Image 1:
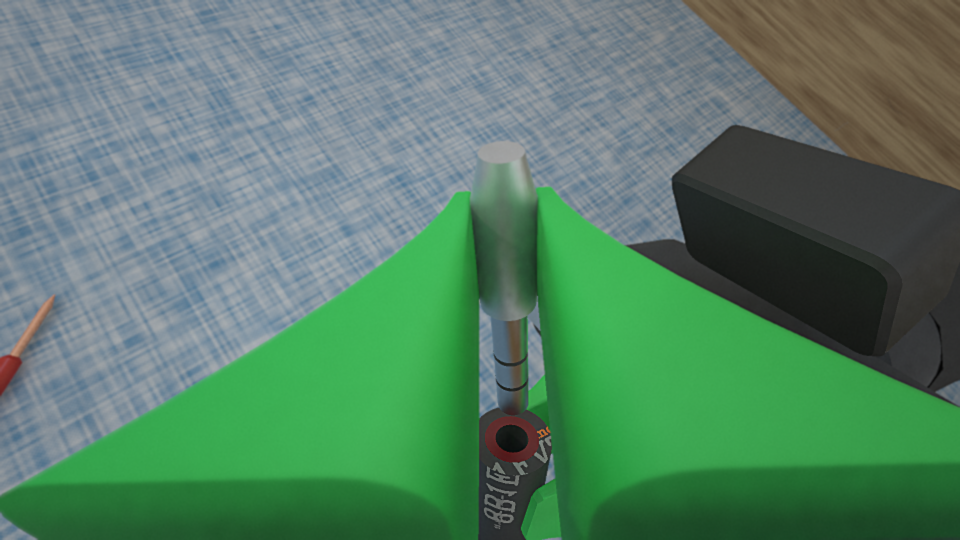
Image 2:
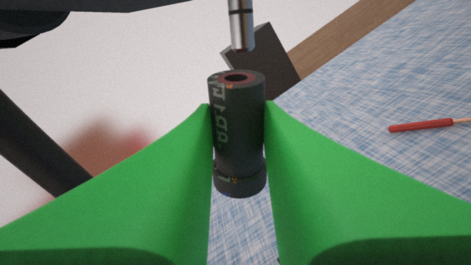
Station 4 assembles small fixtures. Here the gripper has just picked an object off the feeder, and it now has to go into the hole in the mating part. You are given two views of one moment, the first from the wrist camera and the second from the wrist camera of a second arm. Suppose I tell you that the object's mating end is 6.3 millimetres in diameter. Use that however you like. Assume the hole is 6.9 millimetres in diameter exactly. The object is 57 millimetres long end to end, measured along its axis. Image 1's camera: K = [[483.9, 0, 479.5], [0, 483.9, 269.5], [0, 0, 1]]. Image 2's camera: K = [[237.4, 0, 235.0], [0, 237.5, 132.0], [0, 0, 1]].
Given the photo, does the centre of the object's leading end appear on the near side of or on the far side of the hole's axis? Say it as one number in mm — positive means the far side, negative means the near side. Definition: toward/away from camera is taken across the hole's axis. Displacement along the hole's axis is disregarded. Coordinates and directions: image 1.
2.5

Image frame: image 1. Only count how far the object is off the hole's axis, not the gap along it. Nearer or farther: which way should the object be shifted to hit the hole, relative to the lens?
Nearer

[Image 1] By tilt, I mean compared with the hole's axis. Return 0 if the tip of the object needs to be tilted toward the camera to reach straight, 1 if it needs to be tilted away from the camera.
0

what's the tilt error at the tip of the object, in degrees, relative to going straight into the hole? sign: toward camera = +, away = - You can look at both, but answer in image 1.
-7°

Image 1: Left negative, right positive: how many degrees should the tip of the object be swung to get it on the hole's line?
-5°

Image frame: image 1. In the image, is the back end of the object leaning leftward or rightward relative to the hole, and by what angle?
Leftward, 5°
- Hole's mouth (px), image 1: [511, 438]
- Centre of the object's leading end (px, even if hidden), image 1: [513, 404]
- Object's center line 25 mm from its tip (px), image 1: [509, 320]
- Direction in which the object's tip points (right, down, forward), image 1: [0.07, 0.75, 0.65]
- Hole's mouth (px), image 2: [236, 77]
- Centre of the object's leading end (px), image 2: [243, 51]
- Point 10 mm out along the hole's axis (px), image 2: [234, 41]
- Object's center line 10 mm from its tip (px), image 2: [240, 10]
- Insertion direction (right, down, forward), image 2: [0.04, 0.86, 0.52]
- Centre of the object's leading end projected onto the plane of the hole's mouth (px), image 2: [244, 78]
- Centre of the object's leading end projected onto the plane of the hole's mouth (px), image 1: [510, 428]

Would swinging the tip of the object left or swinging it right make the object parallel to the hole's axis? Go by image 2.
Left
